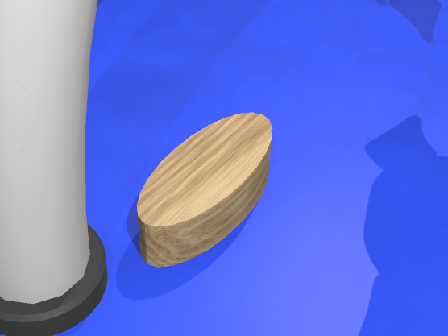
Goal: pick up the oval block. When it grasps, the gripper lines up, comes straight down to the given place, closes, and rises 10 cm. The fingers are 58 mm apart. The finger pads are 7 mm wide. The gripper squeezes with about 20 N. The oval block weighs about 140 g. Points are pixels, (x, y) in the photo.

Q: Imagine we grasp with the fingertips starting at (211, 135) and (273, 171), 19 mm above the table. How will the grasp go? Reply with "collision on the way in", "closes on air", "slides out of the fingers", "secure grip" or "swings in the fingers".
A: secure grip
